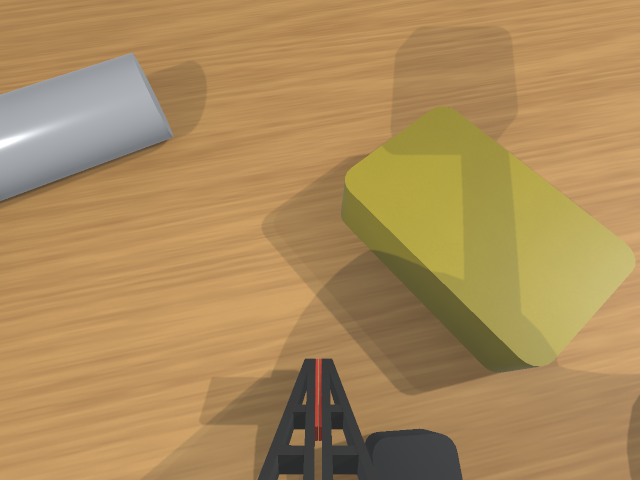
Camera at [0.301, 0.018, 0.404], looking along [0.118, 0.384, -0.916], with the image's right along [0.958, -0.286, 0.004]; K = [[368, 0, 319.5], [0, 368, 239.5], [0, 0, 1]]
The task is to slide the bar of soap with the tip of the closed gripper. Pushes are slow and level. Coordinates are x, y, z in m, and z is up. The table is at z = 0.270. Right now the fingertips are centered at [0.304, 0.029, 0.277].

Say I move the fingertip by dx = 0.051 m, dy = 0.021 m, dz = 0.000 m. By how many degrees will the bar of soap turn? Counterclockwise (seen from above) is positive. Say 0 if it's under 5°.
0
